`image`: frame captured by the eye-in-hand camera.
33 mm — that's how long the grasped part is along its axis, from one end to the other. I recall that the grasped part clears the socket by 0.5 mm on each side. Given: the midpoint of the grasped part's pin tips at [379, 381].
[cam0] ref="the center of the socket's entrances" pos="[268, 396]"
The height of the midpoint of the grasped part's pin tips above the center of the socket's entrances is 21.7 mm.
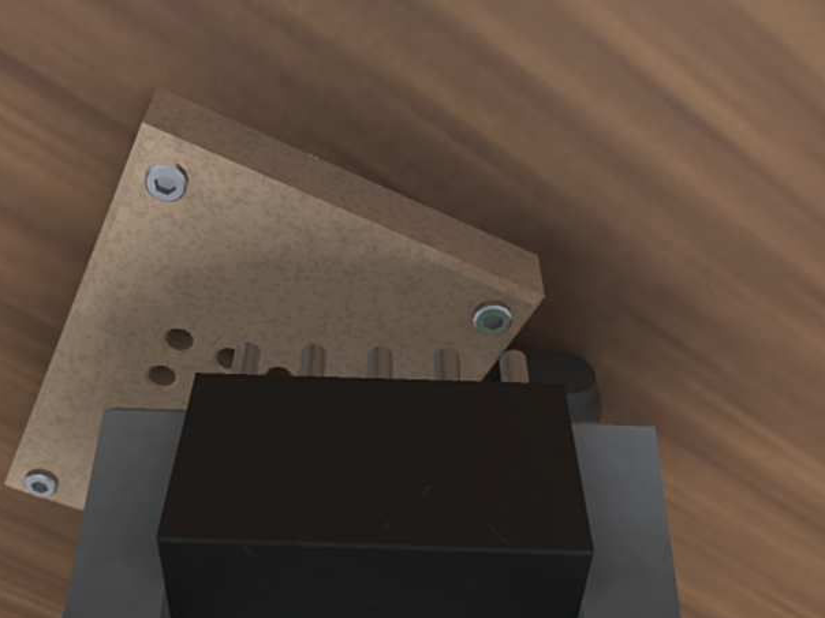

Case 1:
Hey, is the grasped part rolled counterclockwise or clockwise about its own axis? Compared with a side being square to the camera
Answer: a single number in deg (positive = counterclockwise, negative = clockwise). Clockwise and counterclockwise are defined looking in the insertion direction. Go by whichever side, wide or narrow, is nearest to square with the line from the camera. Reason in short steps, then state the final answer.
Across its leading end, its midline runs from [237, 376] to [521, 385]
Square to the camera, that would run from [237, 376] to [521, 385]
So it's rolled about 0°
Final answer: 0
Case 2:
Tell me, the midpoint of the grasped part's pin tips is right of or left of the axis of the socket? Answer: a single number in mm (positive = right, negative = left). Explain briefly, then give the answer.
Leading end at [379, 381], socket at [268, 396]
Gap along the axis ≈ 21.7 mm
Pushed straight in, it lands at [382, 278]
Its miss has a component of 101.5 px right
Scale that way ≈ 6.81 px/mm
Offset = 101.5 / 6.81 = 14.9 mm
Final answer: +14.9
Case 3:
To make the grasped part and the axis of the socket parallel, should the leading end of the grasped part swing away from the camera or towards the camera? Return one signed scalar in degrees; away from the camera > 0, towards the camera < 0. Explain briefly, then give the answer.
Leading end at [379, 381]
30 mm back along its center line: [373, 576]
If it were straight, that would be at [373, 576]
The difference has a component of 0.0 px towards the camera
At about 6.25 px/mm, that's 0.0 / 6.25 = 0.0 mm
Its back end leans asin(0.0 / 30) = 0° that way
Final answer: 0
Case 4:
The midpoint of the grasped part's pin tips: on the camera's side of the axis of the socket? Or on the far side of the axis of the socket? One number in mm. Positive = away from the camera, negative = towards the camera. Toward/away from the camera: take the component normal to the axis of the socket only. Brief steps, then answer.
Leading end at [379, 381], socket at [268, 396]
Gap along the axis ≈ 21.7 mm
Pushed straight in, it lands at [382, 278]
Its miss has a component of 128.5 px towards the camera
Scale that way ≈ 5.27 px/mm
Offset = 128.5 / 5.27 = 24.4 mm
Final answer: -24.4
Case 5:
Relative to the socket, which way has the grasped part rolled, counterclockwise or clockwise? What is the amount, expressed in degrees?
counterclockwise, 25°
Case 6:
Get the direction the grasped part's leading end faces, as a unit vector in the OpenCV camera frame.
[0.03, -0.64, 0.76]
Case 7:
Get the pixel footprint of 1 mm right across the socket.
6.5
